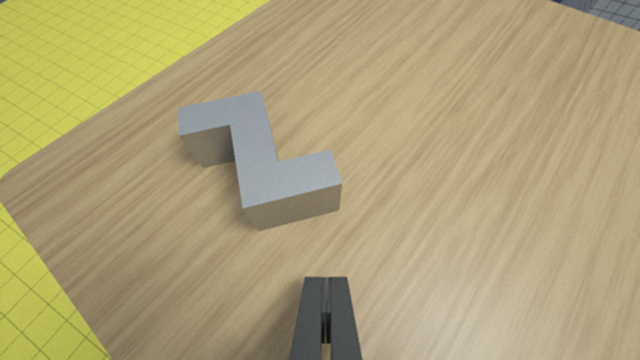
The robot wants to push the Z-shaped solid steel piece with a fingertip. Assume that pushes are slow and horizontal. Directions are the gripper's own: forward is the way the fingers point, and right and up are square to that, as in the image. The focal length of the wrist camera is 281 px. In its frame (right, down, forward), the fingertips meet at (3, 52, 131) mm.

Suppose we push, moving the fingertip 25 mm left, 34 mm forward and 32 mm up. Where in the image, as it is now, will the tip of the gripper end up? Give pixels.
(280, 201)

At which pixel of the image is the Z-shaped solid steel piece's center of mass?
(259, 159)

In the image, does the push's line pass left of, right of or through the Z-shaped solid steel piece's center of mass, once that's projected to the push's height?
Through it

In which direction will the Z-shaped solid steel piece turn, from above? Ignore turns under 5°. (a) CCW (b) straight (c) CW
b
